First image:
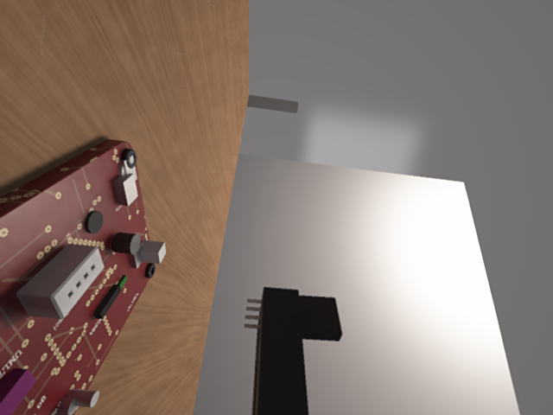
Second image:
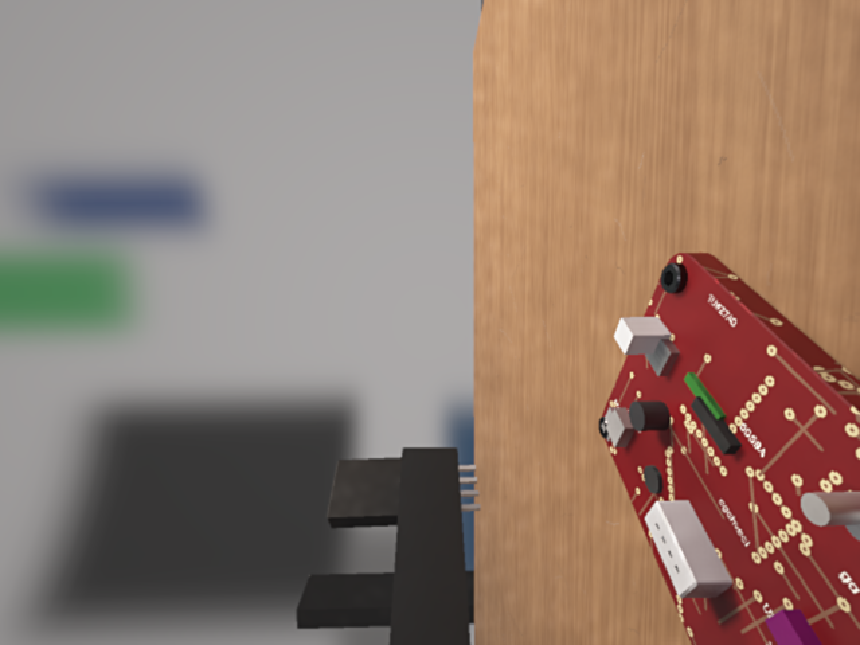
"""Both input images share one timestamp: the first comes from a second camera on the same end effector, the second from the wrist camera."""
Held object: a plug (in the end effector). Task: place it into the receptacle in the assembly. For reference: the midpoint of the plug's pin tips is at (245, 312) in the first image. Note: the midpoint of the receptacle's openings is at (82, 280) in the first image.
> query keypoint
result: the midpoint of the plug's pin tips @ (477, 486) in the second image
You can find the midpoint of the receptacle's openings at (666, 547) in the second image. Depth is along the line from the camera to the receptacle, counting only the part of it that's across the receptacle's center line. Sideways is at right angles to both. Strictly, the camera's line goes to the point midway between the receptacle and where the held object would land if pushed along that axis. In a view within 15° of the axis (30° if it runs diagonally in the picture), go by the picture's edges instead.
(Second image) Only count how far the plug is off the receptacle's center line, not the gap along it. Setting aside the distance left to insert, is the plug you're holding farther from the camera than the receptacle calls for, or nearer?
Nearer
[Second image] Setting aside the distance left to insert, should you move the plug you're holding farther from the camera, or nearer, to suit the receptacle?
Farther
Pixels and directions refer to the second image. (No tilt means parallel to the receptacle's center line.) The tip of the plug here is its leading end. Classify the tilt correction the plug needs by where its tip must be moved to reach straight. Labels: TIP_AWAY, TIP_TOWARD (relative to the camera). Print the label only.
TIP_AWAY
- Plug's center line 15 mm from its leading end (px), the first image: (299, 316)
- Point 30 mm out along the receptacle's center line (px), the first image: (217, 293)
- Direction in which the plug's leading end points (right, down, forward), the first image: [-1.00, -0.08, -0.04]
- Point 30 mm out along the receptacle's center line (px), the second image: (510, 551)
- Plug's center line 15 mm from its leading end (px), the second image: (394, 490)
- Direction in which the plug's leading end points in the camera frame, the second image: [1.00, -0.05, -0.01]
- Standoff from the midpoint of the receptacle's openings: 36.7 mm
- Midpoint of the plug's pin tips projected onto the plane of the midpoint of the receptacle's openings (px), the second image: (680, 482)
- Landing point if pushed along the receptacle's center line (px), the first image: (109, 299)
